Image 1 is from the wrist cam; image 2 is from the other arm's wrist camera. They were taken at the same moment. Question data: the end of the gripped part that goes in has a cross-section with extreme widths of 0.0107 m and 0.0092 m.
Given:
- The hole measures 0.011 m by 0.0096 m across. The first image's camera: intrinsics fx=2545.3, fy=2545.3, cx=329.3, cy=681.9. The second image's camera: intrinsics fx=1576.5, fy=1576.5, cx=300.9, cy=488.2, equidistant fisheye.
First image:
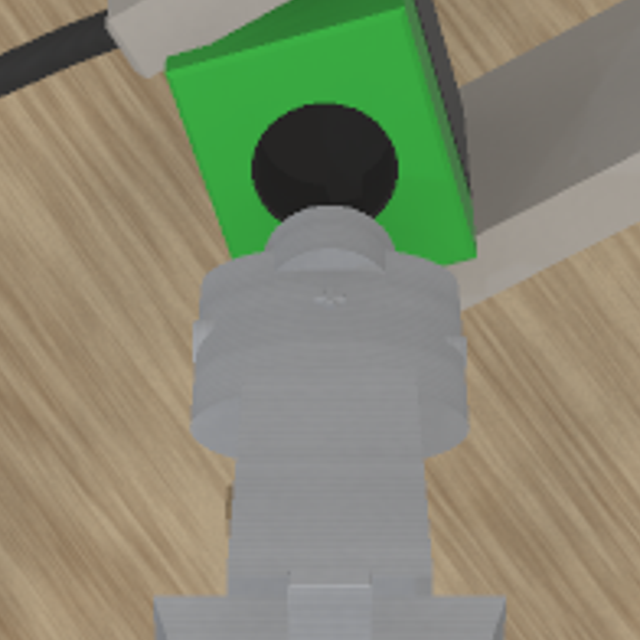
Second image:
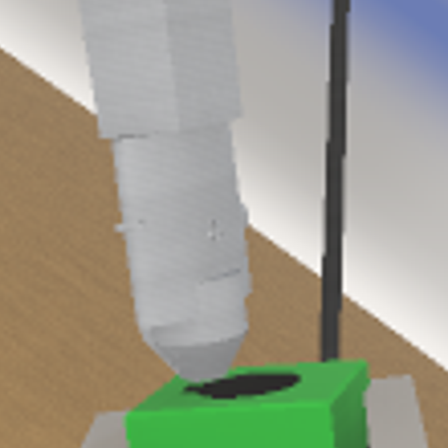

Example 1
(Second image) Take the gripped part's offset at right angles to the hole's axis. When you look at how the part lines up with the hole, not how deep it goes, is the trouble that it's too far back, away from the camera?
Yes
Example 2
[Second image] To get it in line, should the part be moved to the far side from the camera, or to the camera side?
To the camera side, 2.3 mm.
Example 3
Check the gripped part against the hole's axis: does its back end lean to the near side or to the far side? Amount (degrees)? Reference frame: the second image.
0 deg
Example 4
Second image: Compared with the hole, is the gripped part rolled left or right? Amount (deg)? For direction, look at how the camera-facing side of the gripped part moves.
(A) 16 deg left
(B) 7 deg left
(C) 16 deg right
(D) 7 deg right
A
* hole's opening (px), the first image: (324, 170)
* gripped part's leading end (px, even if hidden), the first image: (329, 235)
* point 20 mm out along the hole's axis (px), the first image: (324, 324)
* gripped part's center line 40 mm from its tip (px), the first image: (329, 585)
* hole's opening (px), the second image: (249, 384)
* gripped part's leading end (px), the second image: (206, 376)
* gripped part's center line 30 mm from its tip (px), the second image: (164, 64)
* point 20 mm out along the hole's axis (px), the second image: (221, 175)
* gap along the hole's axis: 0.8 mm
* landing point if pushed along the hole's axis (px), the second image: (207, 385)
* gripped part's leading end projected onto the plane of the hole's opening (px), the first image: (329, 229)
